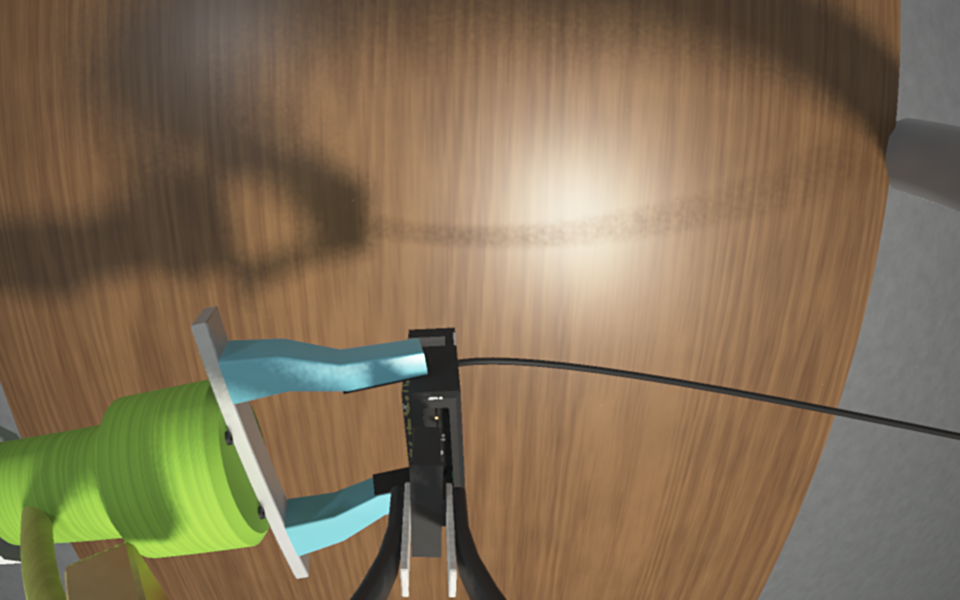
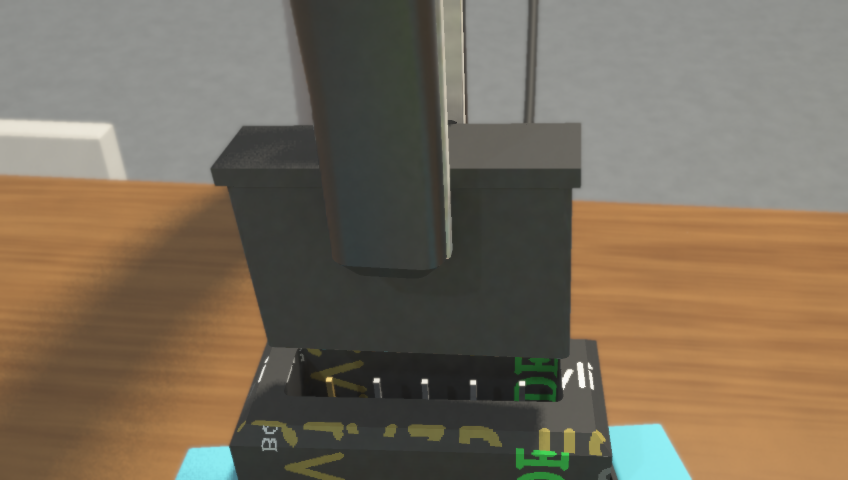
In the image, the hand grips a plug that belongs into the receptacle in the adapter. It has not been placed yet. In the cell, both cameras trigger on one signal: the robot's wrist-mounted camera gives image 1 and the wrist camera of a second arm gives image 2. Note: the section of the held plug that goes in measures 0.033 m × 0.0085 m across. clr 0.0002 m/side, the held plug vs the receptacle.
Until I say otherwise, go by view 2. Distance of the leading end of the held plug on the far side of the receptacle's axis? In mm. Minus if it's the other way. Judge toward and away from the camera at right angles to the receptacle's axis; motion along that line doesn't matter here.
-4.0
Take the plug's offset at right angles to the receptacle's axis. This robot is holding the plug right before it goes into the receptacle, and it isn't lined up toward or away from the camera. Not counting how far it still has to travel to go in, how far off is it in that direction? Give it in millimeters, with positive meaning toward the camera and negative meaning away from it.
+4.0 mm
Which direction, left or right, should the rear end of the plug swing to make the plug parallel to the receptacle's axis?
right
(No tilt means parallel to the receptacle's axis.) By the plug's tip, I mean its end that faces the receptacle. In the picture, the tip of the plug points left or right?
right
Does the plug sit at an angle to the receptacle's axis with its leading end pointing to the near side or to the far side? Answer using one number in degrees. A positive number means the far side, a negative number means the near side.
-1
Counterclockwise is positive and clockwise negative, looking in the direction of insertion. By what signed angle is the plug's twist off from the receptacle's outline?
-4°
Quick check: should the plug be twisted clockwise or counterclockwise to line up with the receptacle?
counterclockwise
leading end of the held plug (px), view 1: [426, 470]
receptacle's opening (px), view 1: [438, 450]
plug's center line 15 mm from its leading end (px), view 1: [426, 498]
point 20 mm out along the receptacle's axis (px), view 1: [439, 486]
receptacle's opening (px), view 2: [424, 372]
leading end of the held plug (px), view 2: [419, 328]
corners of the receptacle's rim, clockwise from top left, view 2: [297, 345], [559, 350], [563, 402], [282, 395]
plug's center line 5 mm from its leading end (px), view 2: [415, 293]
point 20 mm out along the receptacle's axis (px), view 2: [414, 237]
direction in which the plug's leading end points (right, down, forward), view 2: [0.08, 0.83, 0.56]
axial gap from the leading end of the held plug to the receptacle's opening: 10.5 mm
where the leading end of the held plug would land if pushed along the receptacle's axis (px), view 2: [424, 396]
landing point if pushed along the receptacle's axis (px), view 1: [426, 451]
